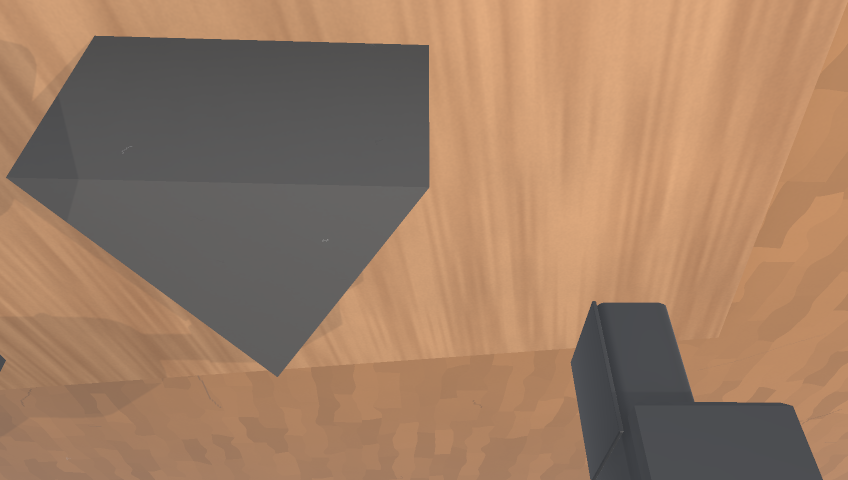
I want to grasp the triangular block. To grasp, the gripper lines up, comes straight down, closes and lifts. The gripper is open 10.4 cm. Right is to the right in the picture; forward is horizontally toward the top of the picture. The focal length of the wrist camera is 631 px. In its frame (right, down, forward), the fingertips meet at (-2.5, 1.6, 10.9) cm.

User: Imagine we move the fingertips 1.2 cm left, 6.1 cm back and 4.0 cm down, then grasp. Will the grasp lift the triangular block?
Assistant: No.

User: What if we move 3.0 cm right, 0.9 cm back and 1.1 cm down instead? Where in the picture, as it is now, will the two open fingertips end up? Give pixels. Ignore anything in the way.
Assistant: (180, 309) and (715, 311)

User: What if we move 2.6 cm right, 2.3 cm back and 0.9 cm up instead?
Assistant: (153, 438) and (700, 440)

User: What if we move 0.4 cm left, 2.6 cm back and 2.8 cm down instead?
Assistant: (76, 286) and (522, 288)
